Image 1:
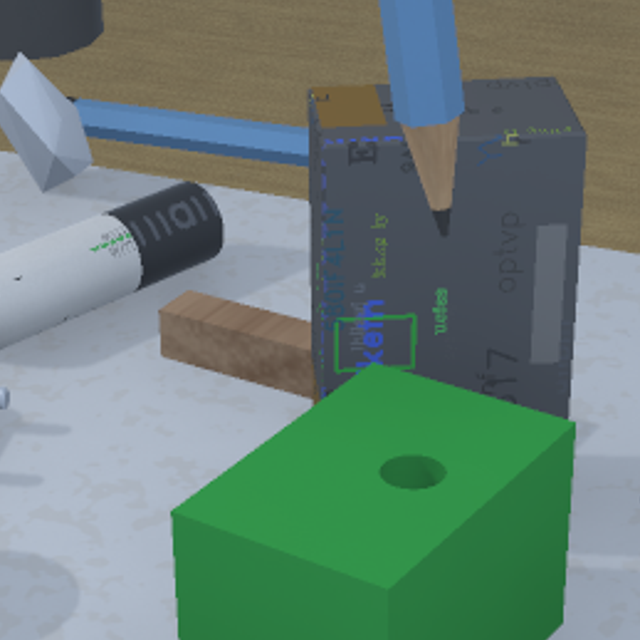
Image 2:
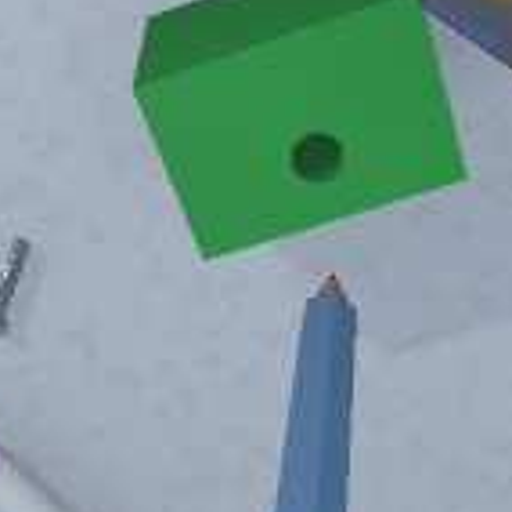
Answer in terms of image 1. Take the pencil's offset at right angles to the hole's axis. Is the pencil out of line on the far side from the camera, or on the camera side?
On the camera side, 2 mm.
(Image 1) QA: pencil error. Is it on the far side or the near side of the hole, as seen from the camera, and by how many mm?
Near side, 2 mm
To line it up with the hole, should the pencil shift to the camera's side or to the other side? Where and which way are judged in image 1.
the other side
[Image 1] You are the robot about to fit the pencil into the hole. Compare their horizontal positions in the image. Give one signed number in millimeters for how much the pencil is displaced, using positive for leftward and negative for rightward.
-4 mm
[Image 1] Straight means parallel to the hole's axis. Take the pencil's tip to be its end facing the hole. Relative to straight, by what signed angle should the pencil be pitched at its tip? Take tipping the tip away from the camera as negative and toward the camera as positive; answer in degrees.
-2.8°
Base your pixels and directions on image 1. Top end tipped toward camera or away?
away
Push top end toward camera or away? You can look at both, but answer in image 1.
toward
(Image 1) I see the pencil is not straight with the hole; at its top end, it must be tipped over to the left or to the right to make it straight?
It must be tipped to the right.
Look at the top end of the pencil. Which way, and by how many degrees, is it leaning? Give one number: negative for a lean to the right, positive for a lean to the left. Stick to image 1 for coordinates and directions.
+7.9°
